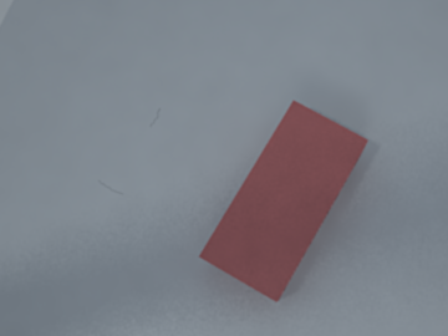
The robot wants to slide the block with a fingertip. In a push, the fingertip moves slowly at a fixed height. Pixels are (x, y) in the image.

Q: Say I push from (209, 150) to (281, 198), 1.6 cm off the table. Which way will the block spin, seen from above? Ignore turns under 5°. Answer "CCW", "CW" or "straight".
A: straight
